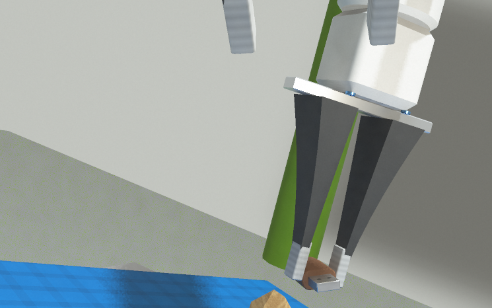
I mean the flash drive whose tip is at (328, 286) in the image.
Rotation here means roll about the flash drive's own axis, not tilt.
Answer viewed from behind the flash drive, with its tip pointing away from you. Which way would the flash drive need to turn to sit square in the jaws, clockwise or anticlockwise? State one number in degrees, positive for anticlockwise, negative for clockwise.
18
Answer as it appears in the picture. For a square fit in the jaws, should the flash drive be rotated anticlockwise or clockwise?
Clockwise
